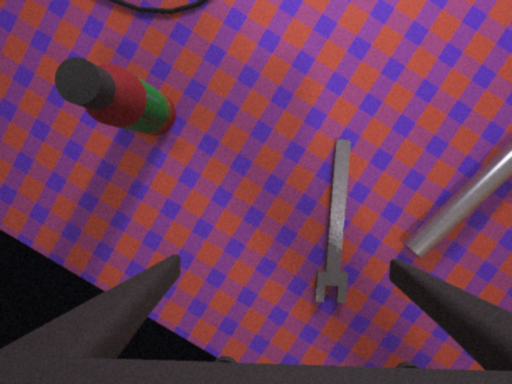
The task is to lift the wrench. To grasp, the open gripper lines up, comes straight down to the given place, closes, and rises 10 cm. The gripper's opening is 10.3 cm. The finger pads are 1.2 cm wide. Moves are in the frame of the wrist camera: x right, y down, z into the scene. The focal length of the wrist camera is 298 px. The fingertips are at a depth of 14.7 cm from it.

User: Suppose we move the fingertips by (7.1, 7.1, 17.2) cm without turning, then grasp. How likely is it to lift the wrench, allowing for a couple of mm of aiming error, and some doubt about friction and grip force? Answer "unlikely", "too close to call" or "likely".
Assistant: too close to call

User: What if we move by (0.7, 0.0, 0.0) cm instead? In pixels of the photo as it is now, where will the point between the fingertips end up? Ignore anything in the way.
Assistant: (297, 267)

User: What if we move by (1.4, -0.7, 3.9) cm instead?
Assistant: (299, 240)

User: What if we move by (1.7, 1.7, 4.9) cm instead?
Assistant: (302, 274)

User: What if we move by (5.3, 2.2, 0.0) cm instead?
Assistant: (391, 312)

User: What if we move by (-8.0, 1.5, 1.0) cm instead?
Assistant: (130, 290)

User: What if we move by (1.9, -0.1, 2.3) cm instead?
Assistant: (312, 255)

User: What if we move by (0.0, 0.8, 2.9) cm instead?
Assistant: (279, 267)

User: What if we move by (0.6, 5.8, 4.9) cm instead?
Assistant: (285, 337)
